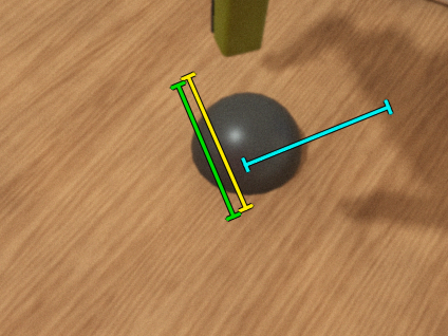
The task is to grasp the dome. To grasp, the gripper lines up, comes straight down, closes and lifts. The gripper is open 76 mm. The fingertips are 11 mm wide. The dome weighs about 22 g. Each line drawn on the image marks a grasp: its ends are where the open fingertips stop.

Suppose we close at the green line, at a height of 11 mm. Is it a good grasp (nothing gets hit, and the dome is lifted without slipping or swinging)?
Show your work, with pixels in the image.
Open fingertips: (178, 85) and (233, 216)
Way in: clear.
The fingers overlap it by 9 mm from their tips.
They meet a corner or a slope.
That's too steep for friction to hold.
Answer: No
